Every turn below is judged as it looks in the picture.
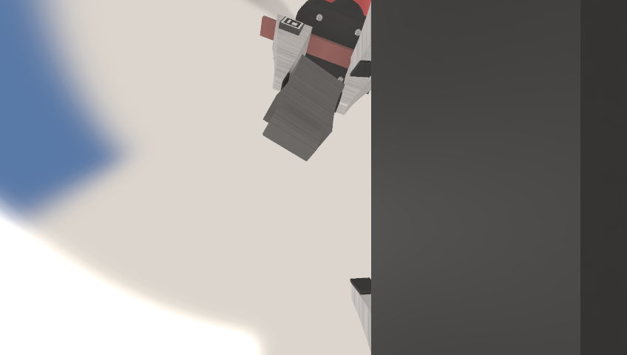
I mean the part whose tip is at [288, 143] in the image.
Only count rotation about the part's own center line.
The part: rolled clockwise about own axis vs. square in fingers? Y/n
yes

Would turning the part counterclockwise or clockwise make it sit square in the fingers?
counterclockwise

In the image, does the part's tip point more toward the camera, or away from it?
toward
